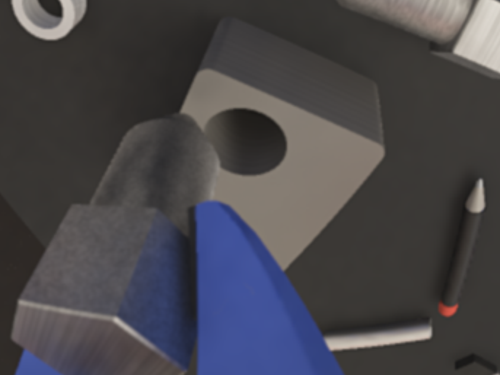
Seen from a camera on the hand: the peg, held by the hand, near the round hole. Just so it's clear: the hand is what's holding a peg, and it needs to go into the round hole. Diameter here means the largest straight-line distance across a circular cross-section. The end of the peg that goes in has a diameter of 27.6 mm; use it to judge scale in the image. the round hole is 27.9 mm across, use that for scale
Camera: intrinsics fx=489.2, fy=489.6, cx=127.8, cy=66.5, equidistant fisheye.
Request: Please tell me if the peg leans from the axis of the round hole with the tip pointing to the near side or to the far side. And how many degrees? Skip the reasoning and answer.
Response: 2° to the far side

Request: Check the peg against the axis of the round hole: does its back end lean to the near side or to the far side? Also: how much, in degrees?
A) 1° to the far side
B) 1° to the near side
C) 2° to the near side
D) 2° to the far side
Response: C

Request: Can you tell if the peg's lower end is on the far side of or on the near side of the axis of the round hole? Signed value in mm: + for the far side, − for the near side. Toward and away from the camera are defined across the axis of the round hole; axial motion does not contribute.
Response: -7

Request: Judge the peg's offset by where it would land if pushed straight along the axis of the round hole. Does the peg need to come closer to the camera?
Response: No.

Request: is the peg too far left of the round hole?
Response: yes

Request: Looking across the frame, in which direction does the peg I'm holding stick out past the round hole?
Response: To the left.

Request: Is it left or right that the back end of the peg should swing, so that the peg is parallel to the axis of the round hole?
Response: left

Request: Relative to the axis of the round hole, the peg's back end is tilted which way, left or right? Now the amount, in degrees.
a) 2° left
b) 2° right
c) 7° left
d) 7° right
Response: b
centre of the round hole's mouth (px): (244, 143)
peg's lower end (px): (181, 126)
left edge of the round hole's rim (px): (202, 130)
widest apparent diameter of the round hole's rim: 86 px
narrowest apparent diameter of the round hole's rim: 66 px
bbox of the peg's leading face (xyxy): [166, 112, 197, 138]
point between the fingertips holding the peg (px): (138, 228)
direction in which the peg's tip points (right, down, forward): [0.30, -0.49, 0.82]
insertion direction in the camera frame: [0.34, -0.51, 0.79]
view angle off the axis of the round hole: 40°
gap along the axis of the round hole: 10 mm
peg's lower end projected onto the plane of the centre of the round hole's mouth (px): (190, 106)
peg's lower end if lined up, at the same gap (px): (238, 164)
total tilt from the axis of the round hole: 3°
